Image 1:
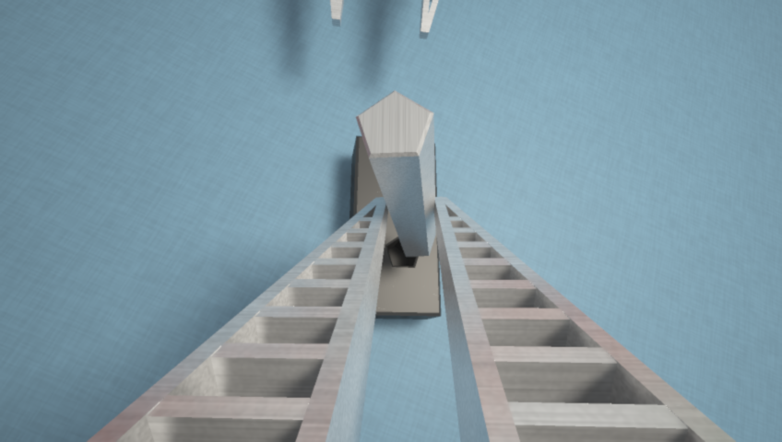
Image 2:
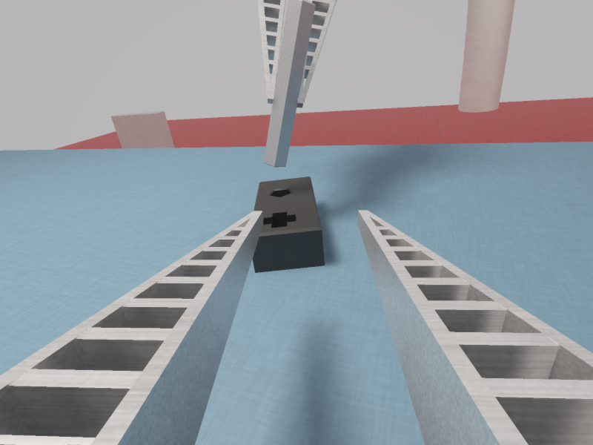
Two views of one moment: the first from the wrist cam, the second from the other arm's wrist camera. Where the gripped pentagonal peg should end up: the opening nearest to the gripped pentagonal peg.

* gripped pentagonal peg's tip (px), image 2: (274, 164)
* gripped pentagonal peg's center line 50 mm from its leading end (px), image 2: (287, 90)
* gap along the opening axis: 22 mm
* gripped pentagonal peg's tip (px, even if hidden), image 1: (417, 241)
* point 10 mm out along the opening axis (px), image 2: (278, 179)
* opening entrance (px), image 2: (280, 192)
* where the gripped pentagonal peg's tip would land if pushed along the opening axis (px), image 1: (406, 252)
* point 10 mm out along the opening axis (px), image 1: (408, 247)
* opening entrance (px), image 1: (403, 251)

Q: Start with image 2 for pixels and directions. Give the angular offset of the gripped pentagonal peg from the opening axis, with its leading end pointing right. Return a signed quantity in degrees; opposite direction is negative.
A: -17

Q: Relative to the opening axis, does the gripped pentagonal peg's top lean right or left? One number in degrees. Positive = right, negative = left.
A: 17
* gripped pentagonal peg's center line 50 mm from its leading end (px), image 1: (409, 203)
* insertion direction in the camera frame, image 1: [-0.19, 0.31, 0.93]
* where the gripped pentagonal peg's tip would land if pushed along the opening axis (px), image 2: (278, 192)

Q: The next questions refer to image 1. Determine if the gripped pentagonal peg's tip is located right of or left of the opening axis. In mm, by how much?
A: right, 1 mm
